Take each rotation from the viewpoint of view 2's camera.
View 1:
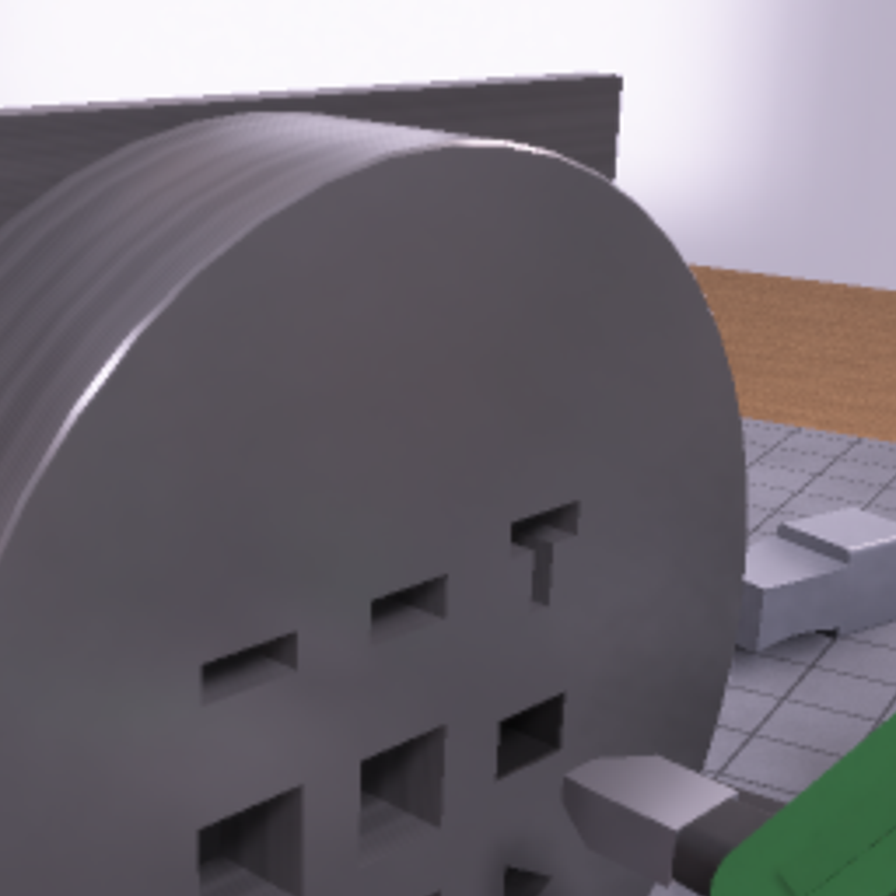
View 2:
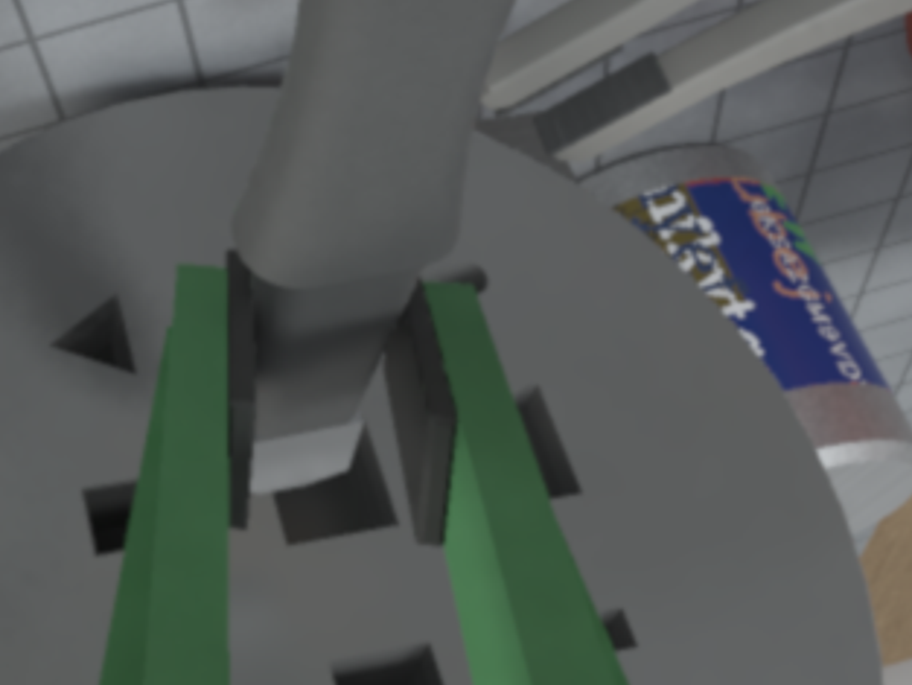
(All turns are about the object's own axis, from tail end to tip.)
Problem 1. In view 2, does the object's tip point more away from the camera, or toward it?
away

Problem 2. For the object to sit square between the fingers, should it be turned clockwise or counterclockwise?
clockwise

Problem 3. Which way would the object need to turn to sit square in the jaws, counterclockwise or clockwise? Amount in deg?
clockwise, 18°

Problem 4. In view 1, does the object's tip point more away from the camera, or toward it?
away
